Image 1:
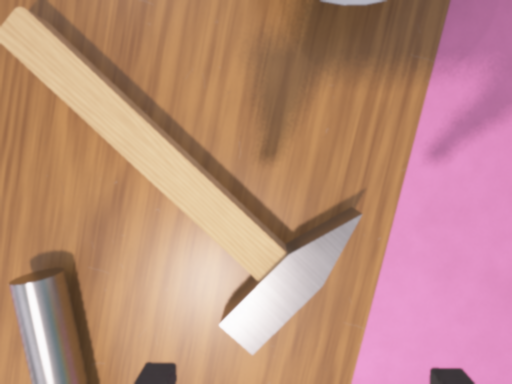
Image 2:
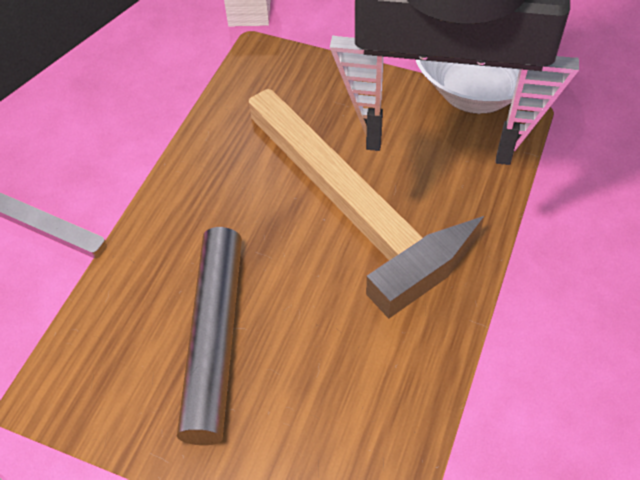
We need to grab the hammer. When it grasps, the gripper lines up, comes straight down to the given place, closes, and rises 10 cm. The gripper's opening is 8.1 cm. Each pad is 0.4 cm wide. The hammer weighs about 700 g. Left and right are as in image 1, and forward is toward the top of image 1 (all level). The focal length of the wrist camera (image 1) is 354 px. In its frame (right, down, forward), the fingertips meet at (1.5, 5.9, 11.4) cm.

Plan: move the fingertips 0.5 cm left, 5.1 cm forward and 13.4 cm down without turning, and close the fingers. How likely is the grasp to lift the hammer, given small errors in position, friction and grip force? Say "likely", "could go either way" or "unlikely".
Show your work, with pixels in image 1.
Open fingertips: (219, 181) and (338, 181)
Their height above the table: 0.6 cm
Way in: a finger hits the hammer at (201, 179).
Answer: unlikely

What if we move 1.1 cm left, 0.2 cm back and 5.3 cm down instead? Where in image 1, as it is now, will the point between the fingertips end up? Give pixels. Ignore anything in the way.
(269, 308)

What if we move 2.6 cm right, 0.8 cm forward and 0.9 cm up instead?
(395, 369)
